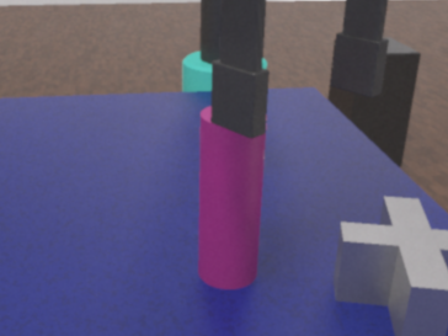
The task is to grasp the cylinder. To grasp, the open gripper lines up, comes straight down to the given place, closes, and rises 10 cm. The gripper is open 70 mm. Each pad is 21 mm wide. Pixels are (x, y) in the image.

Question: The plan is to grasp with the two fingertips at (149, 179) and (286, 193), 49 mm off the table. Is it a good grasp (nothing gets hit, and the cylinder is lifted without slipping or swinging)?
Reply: Yes
